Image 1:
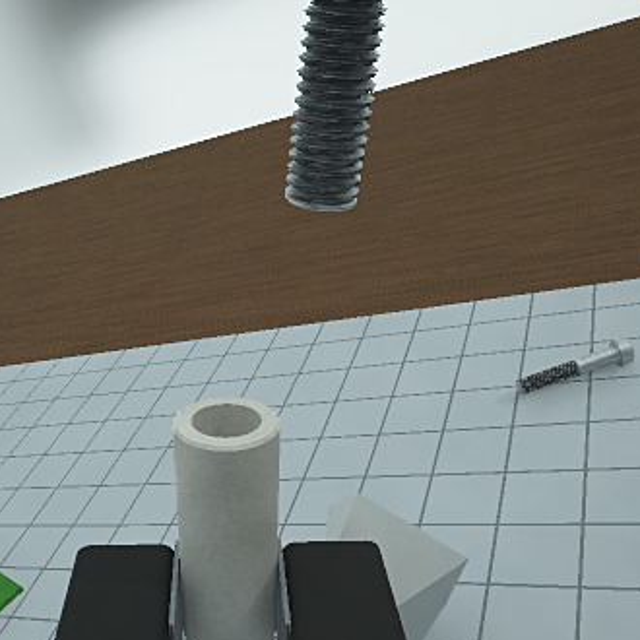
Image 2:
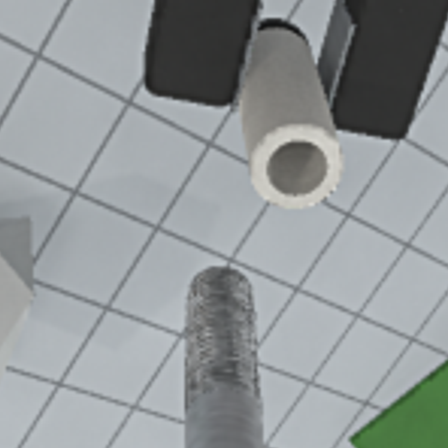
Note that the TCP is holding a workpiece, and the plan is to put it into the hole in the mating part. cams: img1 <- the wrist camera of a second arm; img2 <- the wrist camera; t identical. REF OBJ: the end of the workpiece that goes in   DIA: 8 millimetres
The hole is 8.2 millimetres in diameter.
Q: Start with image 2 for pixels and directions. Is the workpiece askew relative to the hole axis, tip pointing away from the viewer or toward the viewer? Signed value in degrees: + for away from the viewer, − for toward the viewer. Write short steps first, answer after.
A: If it were straight, the workpiece would be seen about 34° from end-on
It's seen about 28° from end-on
Its tail end leans 34 - 28 = 6° toward the viewer, so its tip points away from the viewer
=> 6
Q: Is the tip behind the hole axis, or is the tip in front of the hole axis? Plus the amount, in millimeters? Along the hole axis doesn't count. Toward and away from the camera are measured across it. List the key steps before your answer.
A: Image 2: tip at [220, 294], hole at [297, 168]
Image 1: tip at [320, 199], hole at [226, 420]
Let g be the gap along the axis, d the offset away from image 2's camera, and s the offset to the right in image 2
s ≈ -12.2 mm
In image 2 it looks 12.1 mm out along the axis: 0.48 g + 0.87 d + 0.07 s = 12.1
In image 1 it looks 23.4 mm out along the axis: 0.88 g + 0.45 d - 0.18 s = 23.4
Solving: g = 23.0 mm, d = 2.2 mm
=> Behind, 2.2 mm
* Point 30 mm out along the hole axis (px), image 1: [221, 142]
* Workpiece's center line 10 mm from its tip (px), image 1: [333, 98]
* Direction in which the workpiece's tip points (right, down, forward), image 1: [-0.06, 0.80, 0.60]
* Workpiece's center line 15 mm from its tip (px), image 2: [222, 358]
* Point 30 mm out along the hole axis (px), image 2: [327, 294]
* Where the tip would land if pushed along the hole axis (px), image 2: [209, 198]
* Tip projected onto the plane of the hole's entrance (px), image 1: [311, 393]
